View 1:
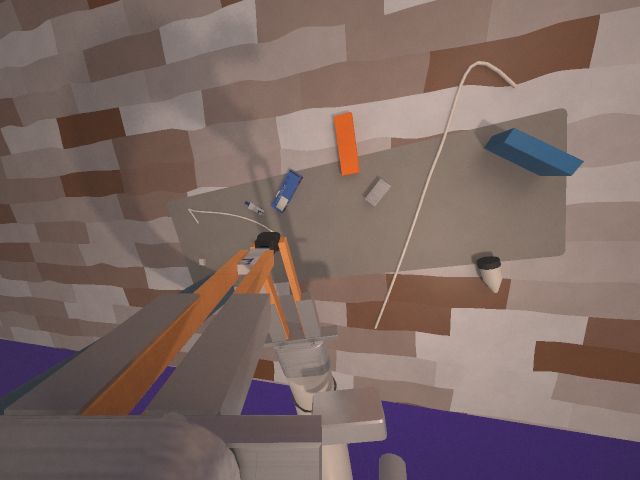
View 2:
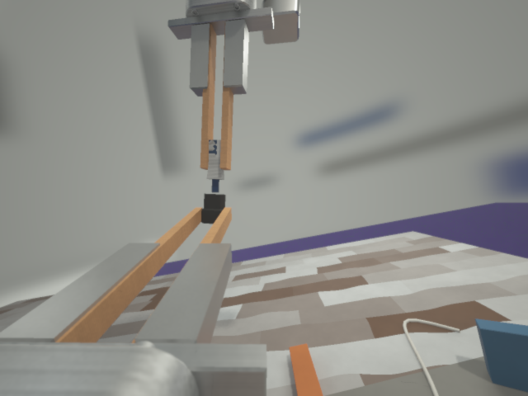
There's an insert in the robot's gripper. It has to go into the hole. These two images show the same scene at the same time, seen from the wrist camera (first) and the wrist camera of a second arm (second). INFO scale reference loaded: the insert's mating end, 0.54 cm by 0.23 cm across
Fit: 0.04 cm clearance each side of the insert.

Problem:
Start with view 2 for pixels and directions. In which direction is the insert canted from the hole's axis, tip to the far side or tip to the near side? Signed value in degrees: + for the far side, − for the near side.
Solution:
0
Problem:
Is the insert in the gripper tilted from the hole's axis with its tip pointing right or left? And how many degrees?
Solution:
0 deg
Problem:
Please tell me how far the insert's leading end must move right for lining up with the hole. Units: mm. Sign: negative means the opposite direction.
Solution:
0.0
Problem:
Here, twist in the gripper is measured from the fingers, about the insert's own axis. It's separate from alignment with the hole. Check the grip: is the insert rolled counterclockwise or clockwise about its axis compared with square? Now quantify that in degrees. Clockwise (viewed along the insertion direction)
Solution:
Hard to tell from this view: probably between 4 deg clockwise and 31 deg counterclockwise. A closer look or another angle would help.
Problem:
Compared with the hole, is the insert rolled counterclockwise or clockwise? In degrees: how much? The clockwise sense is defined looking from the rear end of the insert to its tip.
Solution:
Unclear from this view: somewhere between 23 deg clockwise and 11 deg counterclockwise. I'd look again from closer, or from another side.
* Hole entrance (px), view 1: (264, 247)
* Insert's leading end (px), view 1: (264, 248)
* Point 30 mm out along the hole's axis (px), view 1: (254, 261)
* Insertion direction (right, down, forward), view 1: [-0.01, -0.25, 0.97]
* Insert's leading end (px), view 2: (215, 192)
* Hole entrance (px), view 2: (215, 194)
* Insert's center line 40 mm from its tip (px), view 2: (216, 144)
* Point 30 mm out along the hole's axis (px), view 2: (216, 157)
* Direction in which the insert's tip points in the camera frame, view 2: [-0.04, 1.00, 0.01]
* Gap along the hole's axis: 1.3 mm
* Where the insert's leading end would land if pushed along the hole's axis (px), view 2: (215, 194)
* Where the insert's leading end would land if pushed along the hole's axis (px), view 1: (264, 247)
